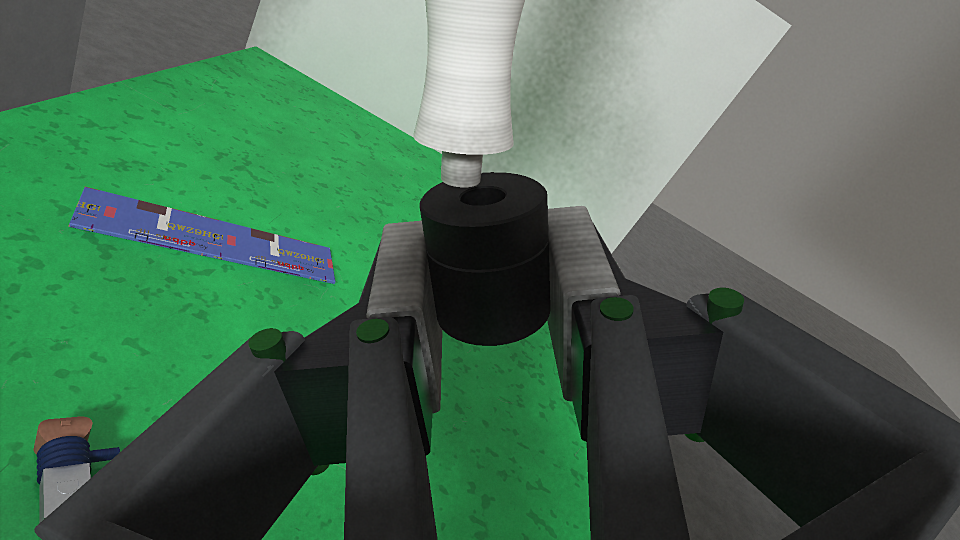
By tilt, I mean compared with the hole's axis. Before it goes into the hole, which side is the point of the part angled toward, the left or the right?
It's angled toward the left.

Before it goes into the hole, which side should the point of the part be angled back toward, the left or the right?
It should be angled back toward the right.

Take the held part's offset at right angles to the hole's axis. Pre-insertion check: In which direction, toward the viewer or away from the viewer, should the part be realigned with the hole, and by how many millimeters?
Toward the viewer, 1.0 mm

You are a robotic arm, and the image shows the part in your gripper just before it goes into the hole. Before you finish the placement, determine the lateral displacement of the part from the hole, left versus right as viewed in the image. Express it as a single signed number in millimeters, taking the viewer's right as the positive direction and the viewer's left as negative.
-3.5 mm

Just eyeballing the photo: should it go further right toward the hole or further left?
It should go further right.

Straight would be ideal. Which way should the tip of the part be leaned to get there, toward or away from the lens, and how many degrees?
Away from the lens, 2°

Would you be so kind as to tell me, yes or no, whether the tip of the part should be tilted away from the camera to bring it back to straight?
Yes

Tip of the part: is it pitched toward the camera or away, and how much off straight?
Toward, 2°
